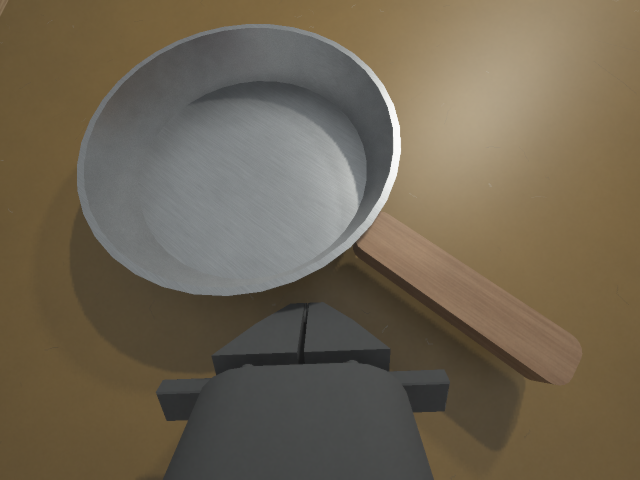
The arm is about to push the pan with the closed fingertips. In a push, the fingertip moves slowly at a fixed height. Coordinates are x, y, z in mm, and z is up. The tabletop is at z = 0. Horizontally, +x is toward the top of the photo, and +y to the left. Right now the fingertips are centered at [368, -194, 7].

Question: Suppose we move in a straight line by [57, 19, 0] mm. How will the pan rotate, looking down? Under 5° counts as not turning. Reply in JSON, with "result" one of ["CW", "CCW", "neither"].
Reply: {"result": "neither"}

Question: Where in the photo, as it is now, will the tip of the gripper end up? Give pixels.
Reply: [275, 210]

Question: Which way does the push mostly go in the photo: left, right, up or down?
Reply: up
